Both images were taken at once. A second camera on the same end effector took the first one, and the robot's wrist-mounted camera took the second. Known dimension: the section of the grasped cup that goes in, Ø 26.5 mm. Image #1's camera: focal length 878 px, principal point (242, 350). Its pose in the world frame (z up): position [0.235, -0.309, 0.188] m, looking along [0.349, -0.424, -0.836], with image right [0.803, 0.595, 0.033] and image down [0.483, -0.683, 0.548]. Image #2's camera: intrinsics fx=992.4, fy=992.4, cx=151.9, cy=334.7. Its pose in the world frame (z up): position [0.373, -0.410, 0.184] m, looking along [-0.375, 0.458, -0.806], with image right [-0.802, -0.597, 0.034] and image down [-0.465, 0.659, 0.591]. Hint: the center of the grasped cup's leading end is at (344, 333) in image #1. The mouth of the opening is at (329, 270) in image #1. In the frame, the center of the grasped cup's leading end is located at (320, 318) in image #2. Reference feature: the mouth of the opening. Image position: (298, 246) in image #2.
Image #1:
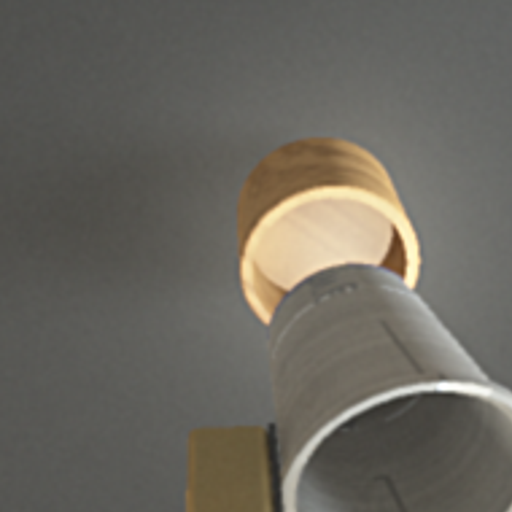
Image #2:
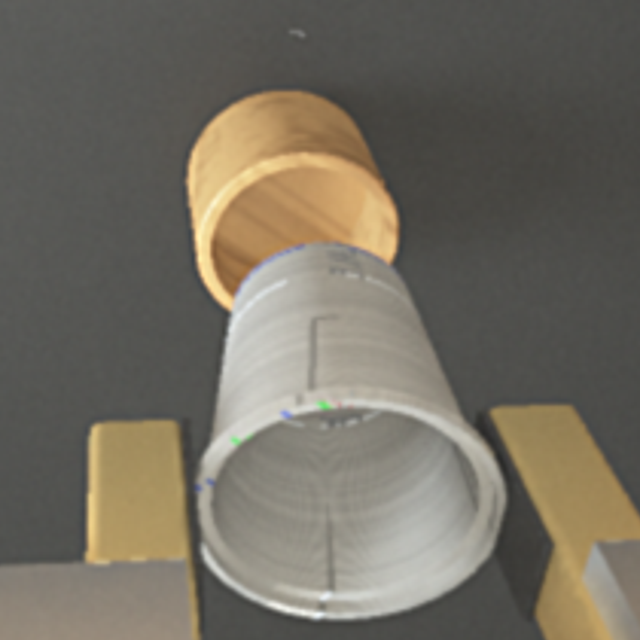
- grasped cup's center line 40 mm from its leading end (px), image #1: (415, 495)
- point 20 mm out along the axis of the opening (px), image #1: (343, 325)
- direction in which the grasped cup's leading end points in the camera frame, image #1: [-0.13, -0.54, 0.83]
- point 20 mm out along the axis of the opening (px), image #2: (318, 315)
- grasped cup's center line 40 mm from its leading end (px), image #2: (344, 516)
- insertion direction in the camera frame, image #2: [-0.03, -0.59, 0.81]
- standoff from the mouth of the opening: 21.6 mm
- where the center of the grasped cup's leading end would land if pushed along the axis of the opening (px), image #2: (298, 243)
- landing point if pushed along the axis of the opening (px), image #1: (329, 272)
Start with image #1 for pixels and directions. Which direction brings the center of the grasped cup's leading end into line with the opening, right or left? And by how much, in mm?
right, 0.1 mm
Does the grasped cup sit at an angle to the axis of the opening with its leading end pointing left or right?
left
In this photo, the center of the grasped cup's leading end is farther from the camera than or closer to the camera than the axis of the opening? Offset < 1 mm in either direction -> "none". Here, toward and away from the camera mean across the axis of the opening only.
none
